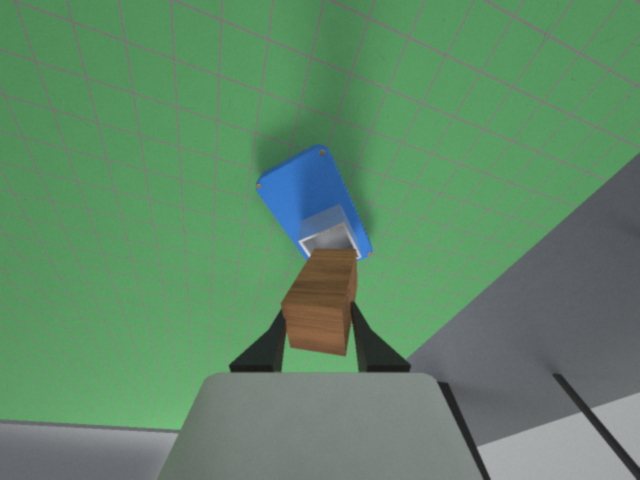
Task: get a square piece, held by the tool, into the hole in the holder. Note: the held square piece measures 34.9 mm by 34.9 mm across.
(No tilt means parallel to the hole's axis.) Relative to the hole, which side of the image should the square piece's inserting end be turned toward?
Left
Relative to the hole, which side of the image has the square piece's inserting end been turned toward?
Right
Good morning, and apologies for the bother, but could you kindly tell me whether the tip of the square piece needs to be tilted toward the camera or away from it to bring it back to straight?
Toward
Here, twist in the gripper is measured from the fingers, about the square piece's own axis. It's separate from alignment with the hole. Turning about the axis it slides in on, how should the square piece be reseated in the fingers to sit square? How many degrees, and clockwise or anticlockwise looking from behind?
6 degrees clockwise
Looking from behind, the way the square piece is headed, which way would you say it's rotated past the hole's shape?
Clockwise.
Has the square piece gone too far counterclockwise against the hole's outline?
No
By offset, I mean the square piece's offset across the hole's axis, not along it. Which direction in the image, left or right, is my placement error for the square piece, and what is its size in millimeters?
Right, 3.1 mm
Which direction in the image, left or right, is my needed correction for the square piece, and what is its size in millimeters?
Left, 3.1 mm
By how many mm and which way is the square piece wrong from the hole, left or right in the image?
3.1 mm right
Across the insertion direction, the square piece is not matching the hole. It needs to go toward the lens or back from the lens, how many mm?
Toward the lens, 4.8 mm.
